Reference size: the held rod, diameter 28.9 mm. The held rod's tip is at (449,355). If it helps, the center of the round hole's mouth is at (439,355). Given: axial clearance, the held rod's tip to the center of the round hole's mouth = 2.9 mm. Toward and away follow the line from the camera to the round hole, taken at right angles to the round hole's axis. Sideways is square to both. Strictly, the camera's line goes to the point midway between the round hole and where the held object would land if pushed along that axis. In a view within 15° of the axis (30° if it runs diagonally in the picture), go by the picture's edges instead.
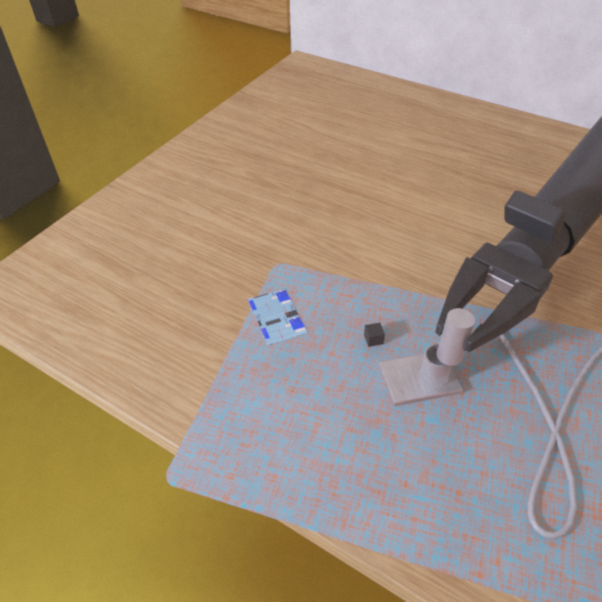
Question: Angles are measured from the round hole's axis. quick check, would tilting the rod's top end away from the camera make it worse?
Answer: yes
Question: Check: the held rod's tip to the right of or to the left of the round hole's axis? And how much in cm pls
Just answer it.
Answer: Right, 1.10 cm
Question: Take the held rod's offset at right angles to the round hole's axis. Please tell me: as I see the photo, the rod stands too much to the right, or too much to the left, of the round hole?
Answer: Too much to the right
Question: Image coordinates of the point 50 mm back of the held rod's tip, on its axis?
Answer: (459,325)
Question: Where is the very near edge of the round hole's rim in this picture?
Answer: (436,364)
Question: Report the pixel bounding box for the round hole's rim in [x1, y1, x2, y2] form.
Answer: [426, 344, 452, 365]
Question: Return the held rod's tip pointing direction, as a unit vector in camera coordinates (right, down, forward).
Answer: [-0.03, 0.72, 0.69]
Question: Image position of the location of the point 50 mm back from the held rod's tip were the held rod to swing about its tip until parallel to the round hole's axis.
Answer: (457,327)
